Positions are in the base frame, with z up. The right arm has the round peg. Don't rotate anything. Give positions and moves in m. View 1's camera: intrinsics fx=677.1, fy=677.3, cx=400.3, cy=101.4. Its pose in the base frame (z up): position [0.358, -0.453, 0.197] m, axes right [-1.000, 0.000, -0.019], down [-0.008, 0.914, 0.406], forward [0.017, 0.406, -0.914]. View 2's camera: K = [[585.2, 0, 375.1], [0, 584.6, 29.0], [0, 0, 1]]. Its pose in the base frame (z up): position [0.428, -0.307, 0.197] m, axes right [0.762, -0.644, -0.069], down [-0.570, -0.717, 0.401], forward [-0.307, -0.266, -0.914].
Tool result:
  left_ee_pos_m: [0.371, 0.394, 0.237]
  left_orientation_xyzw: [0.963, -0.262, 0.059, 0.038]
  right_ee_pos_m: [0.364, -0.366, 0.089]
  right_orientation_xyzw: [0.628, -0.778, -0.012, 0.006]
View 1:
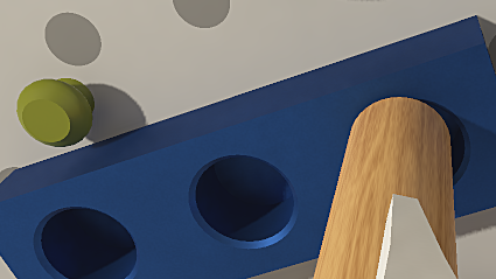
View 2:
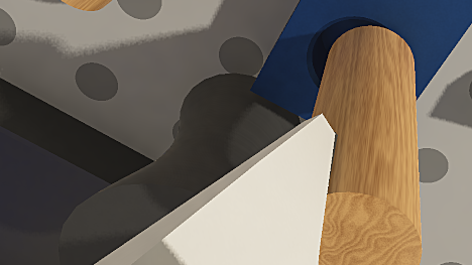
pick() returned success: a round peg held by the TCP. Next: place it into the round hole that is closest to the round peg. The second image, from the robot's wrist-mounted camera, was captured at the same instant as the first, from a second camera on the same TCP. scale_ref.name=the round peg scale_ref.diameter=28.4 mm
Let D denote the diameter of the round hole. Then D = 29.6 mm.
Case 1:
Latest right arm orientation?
[0.628, -0.778, -0.012, 0.006]
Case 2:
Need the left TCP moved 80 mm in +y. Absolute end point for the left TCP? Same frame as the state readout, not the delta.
[0.371, 0.474, 0.237]
